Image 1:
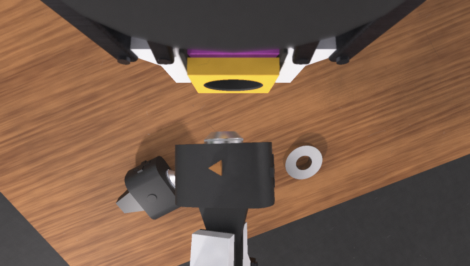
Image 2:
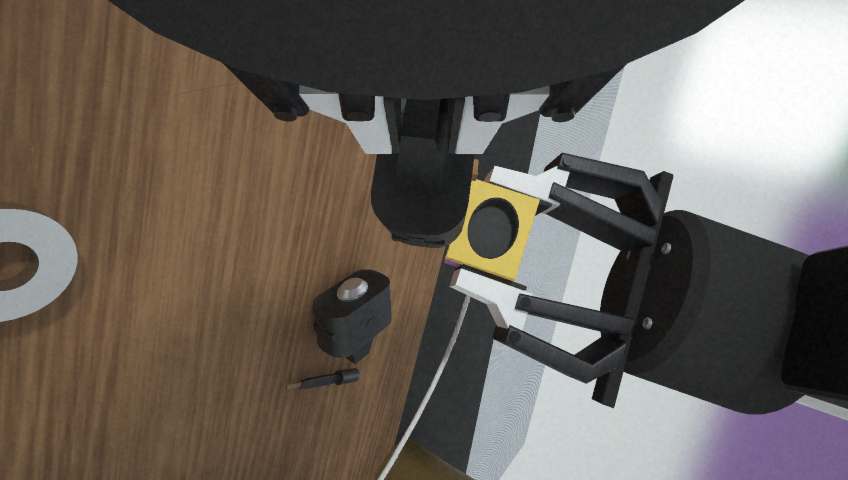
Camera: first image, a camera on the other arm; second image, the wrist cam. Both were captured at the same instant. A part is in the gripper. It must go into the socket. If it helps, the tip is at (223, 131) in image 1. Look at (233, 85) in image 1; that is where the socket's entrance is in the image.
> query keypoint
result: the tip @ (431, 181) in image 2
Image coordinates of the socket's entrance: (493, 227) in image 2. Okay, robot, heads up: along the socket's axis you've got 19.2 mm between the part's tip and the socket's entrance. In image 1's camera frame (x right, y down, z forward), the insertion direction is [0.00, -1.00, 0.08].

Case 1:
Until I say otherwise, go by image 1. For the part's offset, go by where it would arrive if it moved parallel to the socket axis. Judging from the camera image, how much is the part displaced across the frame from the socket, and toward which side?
5.0 mm toward the left
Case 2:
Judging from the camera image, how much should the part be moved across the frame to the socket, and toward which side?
5.0 mm toward the right
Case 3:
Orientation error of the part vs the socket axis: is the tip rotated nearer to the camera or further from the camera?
Nearer
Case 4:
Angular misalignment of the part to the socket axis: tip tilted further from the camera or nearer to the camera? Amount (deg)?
2° nearer
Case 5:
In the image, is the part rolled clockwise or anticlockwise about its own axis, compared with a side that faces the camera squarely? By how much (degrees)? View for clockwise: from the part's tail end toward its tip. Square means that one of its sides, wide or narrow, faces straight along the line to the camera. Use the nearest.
13° anticlockwise
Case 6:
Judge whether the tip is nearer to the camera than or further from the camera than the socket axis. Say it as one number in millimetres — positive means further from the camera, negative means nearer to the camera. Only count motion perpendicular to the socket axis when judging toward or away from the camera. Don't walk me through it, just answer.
30.0
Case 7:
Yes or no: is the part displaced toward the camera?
No
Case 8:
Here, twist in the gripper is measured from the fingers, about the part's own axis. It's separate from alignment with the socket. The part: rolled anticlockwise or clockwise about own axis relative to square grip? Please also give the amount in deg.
8° clockwise
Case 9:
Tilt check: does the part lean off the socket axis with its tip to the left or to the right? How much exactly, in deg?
2° left
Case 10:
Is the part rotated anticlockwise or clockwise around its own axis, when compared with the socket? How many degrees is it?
11° anticlockwise
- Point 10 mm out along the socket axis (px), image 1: (233, 107)
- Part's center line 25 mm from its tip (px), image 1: (224, 175)
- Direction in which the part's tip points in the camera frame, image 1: [-0.03, -1.00, 0.05]
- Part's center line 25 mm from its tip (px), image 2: (428, 160)
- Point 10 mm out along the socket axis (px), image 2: (496, 223)
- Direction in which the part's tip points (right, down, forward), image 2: [0.06, 0.16, 0.98]
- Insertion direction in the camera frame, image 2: [0.02, 0.18, 0.98]
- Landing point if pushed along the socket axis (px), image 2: (431, 194)
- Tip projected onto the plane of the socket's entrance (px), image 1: (223, 98)
